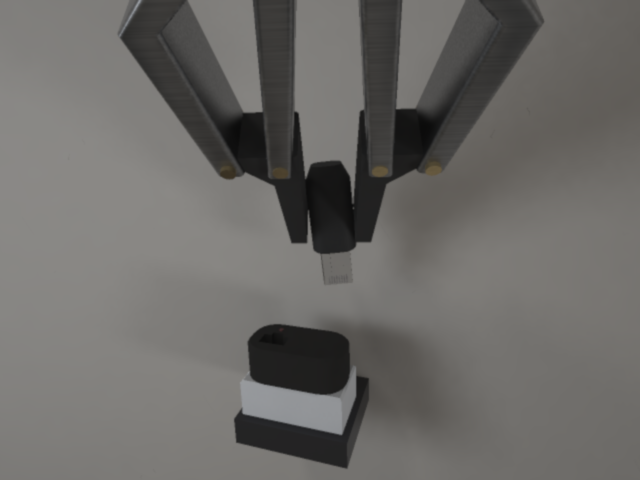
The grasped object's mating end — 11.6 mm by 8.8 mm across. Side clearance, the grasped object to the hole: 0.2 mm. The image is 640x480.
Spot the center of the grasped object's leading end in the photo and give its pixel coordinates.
(338, 280)
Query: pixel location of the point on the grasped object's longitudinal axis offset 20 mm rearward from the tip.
(333, 235)
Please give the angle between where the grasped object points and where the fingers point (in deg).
39 degrees
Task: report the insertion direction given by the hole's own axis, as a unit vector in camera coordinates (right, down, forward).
[0.02, 0.96, 0.28]
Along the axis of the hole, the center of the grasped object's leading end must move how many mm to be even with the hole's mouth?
29.2 mm
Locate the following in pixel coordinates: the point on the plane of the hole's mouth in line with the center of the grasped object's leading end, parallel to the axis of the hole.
(339, 343)
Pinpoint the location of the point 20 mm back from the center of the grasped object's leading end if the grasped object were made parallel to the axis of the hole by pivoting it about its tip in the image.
(337, 233)
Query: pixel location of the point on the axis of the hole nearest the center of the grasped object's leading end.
(270, 277)
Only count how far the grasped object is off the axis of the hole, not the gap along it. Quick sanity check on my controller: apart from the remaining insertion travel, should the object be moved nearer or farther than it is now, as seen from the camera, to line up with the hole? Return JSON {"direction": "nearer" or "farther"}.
{"direction": "farther"}
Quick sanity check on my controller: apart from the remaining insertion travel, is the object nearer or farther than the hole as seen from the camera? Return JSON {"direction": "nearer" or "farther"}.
{"direction": "nearer"}
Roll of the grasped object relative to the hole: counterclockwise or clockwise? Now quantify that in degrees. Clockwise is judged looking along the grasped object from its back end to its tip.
counterclockwise, 16 degrees
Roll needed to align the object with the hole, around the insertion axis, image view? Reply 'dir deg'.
cw 16
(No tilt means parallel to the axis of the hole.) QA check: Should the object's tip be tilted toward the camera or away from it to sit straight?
The tip should be tilted 5° toward the camera.
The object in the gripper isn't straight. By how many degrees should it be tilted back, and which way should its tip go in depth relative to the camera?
5°, tip toward the camera
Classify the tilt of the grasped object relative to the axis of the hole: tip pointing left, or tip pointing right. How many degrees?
right, 5 degrees
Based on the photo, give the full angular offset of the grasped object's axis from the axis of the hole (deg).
7 degrees
